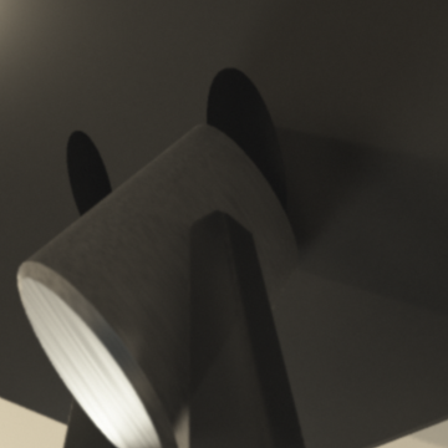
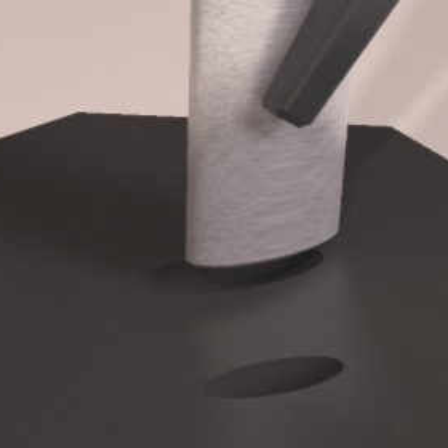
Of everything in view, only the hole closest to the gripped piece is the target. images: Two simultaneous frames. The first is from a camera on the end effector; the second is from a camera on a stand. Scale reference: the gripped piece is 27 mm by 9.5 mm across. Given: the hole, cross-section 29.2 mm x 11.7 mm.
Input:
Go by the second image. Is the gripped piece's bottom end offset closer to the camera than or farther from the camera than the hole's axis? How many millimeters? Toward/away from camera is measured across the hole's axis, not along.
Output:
Farther, 0.8 mm

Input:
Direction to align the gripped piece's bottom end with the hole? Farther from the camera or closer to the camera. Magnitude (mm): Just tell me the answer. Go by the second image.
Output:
Closer, 0.8 mm

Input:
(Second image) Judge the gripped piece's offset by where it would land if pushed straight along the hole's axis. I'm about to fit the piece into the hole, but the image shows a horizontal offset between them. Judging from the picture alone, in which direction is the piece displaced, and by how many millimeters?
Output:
Right, 5.1 mm.

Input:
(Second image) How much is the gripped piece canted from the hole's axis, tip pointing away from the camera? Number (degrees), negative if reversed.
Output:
-2

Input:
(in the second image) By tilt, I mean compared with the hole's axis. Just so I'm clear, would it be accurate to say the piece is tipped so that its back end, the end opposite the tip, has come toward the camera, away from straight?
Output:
No

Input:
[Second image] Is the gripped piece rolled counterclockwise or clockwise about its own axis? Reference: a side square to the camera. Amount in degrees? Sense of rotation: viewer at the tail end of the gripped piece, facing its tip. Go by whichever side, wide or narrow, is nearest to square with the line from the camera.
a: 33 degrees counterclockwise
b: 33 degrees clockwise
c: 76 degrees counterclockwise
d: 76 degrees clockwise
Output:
a

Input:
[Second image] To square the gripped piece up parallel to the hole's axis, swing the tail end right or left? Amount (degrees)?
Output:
Left, 7 degrees

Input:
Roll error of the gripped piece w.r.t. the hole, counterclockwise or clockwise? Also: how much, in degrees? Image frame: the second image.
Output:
Counterclockwise, 19 degrees
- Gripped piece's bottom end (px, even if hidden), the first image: (247, 197)
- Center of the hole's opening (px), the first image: (246, 160)
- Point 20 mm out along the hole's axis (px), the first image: (195, 190)
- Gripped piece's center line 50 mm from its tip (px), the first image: (99, 372)
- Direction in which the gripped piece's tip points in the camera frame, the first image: [0.40, -0.39, 0.83]
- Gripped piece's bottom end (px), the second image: (263, 249)
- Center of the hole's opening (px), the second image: (232, 269)
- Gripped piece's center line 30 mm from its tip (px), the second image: (273, 68)
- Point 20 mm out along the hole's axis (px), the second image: (221, 155)
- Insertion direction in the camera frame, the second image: [-0.01, 0.77, 0.63]
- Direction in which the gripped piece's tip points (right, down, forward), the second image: [-0.12, 0.80, 0.58]
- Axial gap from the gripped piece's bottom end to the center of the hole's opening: 2.8 mm
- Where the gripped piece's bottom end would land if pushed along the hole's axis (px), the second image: (265, 264)
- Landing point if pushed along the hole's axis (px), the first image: (253, 193)
